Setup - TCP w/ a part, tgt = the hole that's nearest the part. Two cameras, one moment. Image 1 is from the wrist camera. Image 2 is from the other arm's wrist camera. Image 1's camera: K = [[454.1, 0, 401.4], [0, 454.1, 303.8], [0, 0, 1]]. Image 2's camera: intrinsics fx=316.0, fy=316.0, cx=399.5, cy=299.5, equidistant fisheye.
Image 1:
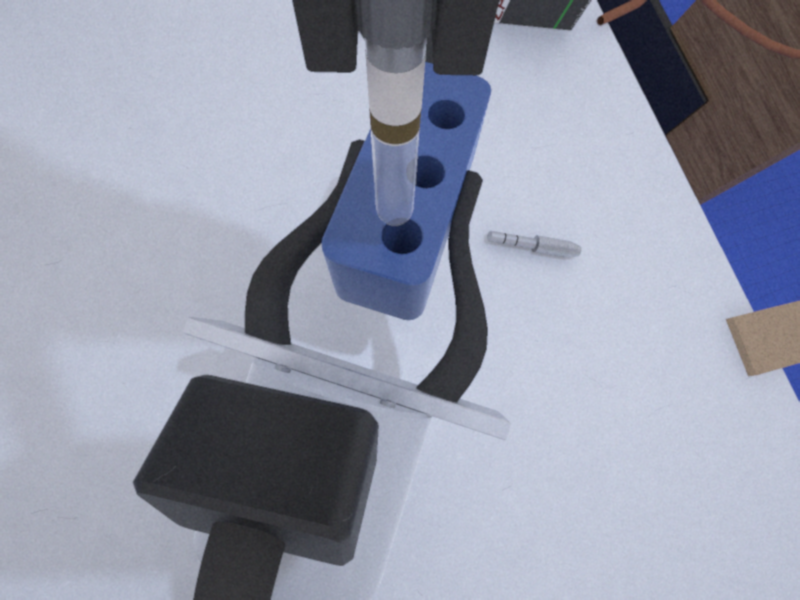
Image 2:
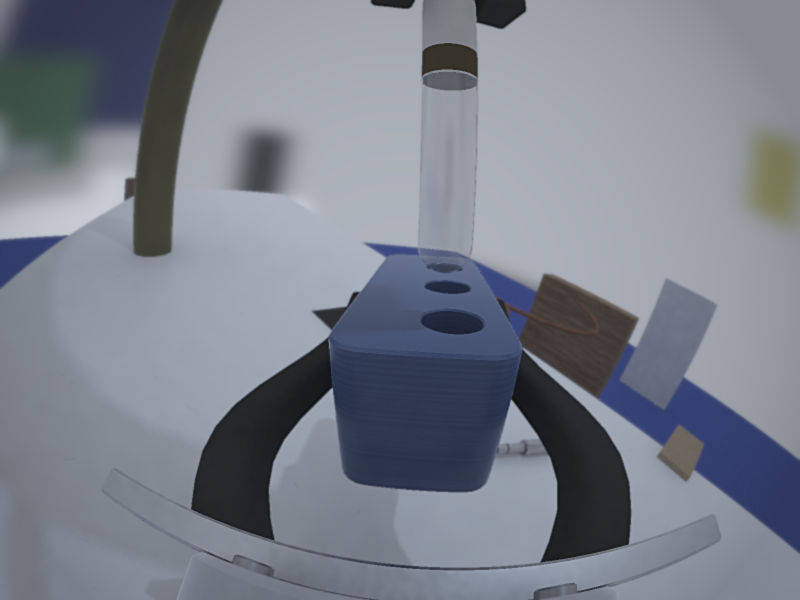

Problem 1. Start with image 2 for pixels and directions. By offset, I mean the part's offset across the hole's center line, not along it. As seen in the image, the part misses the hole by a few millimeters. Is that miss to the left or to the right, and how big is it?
To the left, 2.5 mm
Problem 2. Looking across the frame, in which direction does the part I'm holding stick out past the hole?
To the left.
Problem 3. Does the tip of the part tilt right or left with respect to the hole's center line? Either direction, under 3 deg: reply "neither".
neither
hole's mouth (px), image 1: (402, 235)
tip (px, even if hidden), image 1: (394, 216)
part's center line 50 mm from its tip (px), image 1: (395, 78)
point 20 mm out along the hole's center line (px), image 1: (403, 199)
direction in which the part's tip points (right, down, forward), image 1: [-0.02, 0.34, 0.94]
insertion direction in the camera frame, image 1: [-0.02, 0.34, 0.94]
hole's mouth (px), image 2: (452, 320)
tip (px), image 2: (443, 272)
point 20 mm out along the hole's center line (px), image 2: (459, 221)
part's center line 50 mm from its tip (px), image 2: (449, 28)
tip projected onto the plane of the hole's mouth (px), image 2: (440, 319)
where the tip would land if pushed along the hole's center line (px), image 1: (394, 232)
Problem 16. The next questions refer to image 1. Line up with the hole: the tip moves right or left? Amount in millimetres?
right, 2.4 mm
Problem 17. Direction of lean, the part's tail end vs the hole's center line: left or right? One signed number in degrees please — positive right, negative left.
0
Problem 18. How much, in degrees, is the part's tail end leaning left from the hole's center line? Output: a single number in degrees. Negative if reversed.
0
